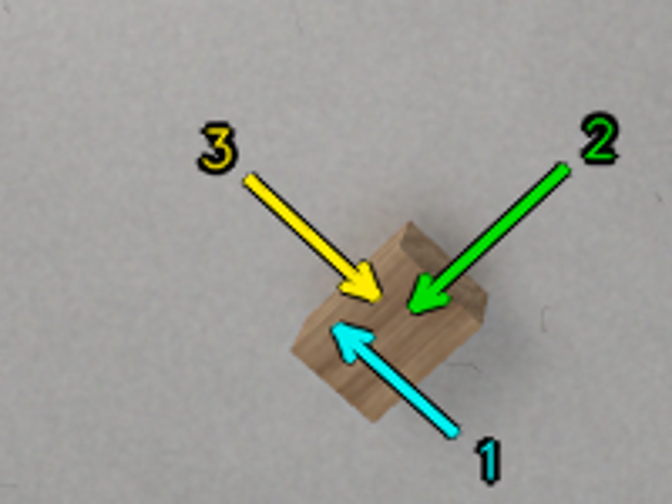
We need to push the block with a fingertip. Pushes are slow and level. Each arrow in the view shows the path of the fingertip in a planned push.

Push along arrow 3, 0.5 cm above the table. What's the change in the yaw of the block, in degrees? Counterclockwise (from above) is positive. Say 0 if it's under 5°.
0
